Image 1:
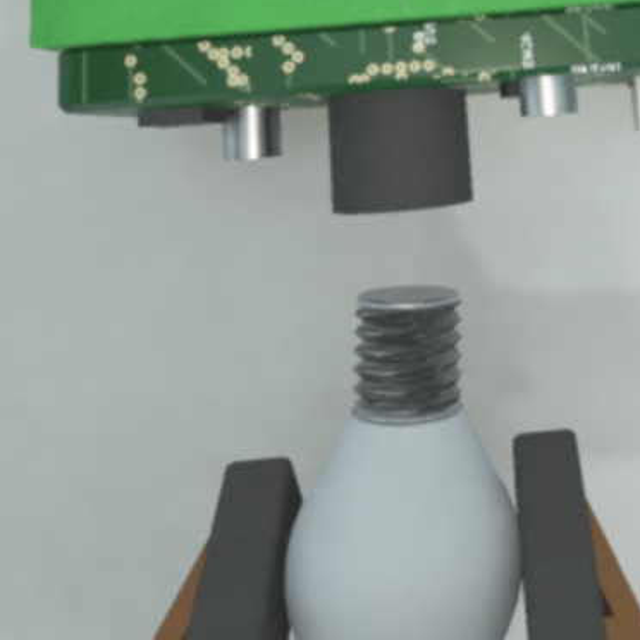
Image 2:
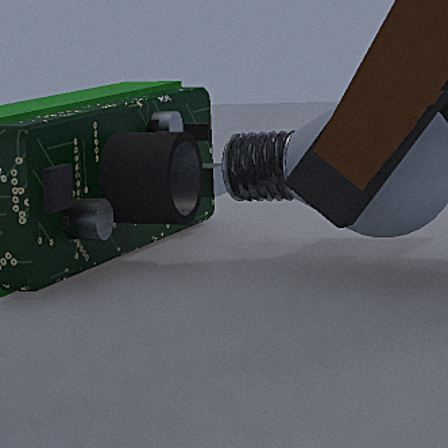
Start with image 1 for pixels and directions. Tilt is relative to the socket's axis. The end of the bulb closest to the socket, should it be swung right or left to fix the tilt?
It should be swung left.
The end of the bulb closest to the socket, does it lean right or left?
It leans right.
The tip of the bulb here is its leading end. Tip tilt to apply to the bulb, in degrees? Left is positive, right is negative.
+3.9°
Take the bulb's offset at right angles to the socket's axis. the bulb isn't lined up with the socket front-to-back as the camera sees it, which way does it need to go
back, away from the camera
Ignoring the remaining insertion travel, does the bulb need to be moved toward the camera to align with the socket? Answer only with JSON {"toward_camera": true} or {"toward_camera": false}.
{"toward_camera": false}
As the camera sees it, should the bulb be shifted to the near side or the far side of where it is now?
the far side
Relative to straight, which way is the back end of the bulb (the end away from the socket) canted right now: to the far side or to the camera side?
Camera side
